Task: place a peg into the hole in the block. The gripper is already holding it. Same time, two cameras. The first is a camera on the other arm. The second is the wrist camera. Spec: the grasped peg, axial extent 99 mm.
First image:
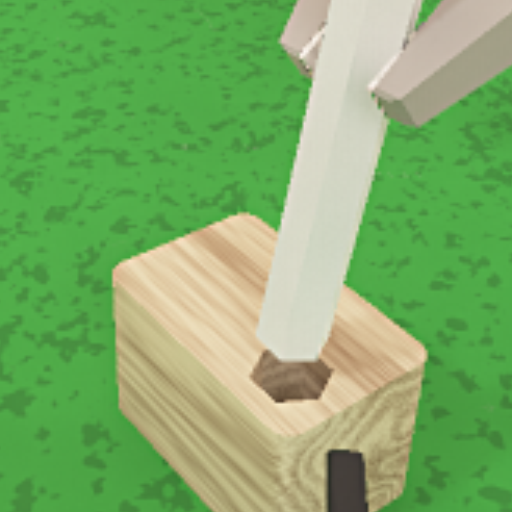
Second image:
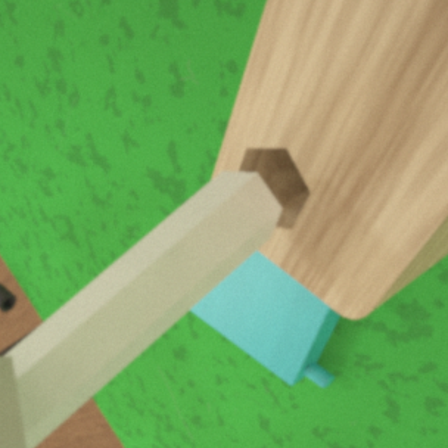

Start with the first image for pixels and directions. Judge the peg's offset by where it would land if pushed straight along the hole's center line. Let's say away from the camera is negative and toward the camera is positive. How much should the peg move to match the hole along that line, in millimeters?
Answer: +2.4 mm

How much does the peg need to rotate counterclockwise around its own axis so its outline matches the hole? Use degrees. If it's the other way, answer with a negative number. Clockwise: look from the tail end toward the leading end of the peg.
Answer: 0.3

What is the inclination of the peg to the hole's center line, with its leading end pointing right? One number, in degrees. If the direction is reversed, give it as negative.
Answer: -7.4

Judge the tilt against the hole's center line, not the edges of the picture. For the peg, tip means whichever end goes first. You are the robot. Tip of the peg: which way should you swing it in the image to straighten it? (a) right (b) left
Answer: a

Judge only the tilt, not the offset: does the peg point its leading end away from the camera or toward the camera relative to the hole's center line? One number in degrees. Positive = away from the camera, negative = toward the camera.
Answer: 1.1
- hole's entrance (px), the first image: [291, 373]
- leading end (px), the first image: [292, 336]
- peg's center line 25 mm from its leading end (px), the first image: [314, 248]
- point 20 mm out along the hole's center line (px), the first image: [296, 304]
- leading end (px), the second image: [246, 205]
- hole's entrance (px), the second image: [269, 189]
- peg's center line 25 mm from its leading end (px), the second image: [157, 282]
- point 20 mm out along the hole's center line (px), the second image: [197, 236]
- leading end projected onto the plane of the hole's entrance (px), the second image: [278, 184]
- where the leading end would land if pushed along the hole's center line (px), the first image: [290, 366]

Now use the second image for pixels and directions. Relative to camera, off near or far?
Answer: Near

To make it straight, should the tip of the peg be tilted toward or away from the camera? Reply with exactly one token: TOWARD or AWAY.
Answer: AWAY

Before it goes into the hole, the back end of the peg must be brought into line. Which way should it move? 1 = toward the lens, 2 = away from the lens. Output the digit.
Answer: 1
